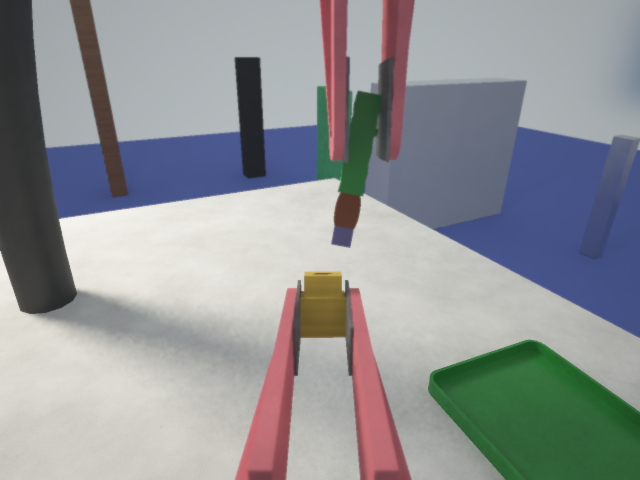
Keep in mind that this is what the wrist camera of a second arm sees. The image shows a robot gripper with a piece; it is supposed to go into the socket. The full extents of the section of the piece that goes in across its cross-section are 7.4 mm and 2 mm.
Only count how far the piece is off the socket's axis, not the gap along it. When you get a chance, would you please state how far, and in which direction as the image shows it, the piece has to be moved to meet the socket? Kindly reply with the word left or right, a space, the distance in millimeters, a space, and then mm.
left 6.7 mm
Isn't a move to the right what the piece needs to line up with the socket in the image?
No
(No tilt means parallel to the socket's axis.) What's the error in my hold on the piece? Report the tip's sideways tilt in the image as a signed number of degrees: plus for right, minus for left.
-10.6°
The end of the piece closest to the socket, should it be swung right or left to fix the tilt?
It should be swung right.
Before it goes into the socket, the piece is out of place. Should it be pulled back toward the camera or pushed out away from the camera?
Pushed out
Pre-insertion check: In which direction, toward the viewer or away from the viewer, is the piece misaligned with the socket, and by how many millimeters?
Toward the viewer, 4.4 mm
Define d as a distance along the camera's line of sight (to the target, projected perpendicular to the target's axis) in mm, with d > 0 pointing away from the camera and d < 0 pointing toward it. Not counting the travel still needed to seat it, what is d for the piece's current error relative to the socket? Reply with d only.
-4.4
